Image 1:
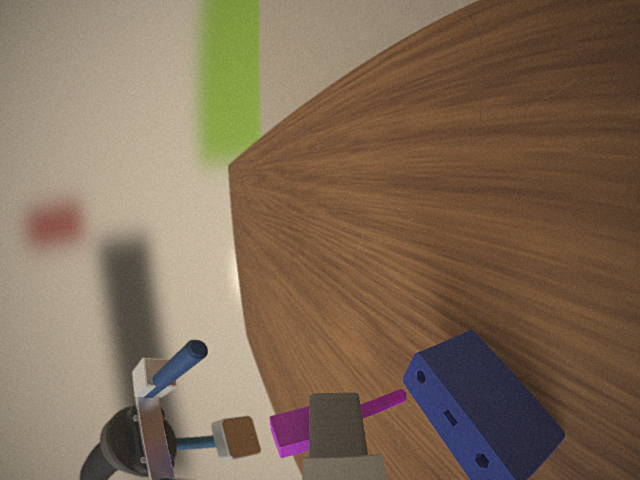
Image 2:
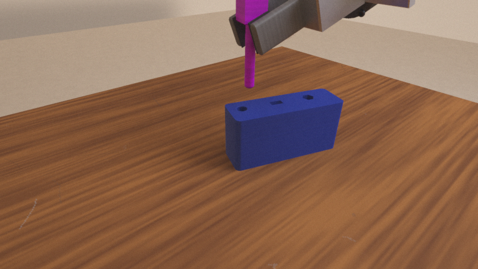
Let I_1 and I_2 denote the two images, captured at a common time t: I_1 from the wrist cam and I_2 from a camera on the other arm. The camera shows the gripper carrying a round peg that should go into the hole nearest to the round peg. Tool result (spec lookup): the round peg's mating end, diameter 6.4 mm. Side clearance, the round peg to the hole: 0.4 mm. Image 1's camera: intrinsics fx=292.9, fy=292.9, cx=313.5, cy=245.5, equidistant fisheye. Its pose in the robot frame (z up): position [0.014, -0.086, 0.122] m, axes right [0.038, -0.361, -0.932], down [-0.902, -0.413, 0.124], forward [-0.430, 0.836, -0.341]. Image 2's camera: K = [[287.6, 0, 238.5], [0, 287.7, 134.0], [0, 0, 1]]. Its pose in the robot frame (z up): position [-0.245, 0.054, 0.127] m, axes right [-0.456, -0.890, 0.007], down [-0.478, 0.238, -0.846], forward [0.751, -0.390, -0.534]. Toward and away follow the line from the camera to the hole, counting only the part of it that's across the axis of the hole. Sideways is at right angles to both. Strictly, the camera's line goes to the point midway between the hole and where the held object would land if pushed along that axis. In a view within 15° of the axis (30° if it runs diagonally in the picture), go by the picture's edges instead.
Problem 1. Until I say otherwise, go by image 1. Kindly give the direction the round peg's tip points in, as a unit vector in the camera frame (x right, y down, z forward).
[0.93, -0.12, 0.34]

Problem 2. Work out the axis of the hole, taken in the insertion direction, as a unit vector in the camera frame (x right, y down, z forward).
[0.93, -0.12, 0.34]

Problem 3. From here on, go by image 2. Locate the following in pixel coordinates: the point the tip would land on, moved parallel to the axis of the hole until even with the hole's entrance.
[248, 106]

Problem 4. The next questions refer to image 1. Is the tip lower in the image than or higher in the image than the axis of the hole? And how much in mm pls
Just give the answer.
lower, 4.6 mm

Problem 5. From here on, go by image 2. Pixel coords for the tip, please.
[249, 87]

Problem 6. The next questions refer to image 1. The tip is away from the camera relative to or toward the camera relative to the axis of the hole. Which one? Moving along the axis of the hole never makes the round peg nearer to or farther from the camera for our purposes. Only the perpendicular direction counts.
toward

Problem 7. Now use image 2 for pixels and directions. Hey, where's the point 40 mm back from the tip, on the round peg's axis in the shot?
[251, 22]

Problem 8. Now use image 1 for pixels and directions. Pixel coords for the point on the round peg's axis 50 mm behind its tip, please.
[296, 432]

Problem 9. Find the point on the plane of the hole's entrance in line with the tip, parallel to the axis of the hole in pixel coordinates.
[427, 383]

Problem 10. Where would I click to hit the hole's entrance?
[420, 376]

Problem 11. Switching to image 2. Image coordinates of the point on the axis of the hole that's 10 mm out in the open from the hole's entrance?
[242, 94]

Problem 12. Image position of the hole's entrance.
[241, 108]

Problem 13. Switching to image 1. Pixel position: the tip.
[403, 394]

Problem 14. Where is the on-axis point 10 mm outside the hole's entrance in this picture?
[403, 383]

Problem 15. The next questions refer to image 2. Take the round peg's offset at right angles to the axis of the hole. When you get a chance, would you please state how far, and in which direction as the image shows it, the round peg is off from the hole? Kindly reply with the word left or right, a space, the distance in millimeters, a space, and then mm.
right 4.6 mm
